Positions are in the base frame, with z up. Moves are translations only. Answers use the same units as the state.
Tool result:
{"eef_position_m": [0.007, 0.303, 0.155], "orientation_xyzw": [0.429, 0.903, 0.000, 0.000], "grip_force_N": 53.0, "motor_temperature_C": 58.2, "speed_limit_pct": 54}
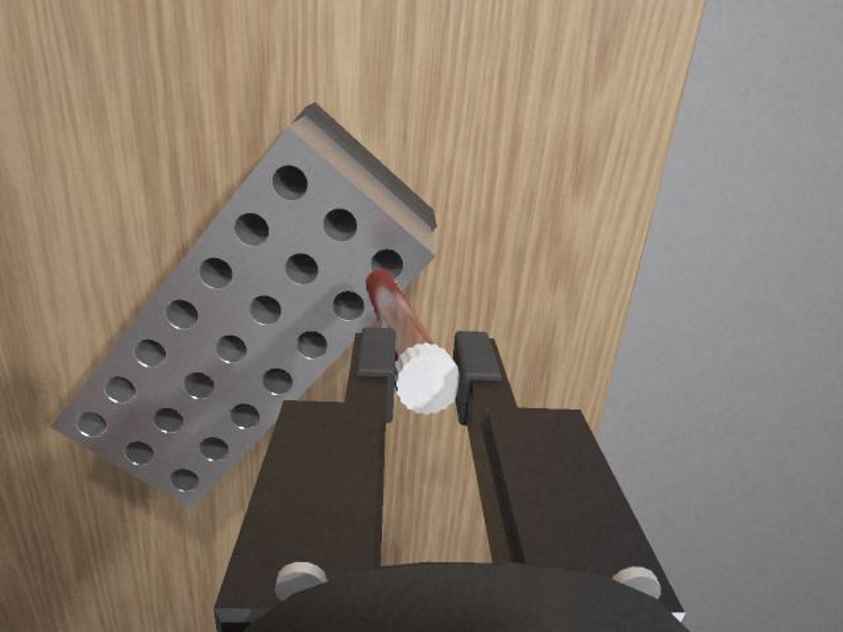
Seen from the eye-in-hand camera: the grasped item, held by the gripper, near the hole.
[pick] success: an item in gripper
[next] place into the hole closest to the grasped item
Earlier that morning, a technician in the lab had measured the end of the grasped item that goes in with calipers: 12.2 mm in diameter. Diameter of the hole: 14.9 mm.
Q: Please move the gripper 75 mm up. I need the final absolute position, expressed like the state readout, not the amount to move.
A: [0.007, 0.303, 0.230]
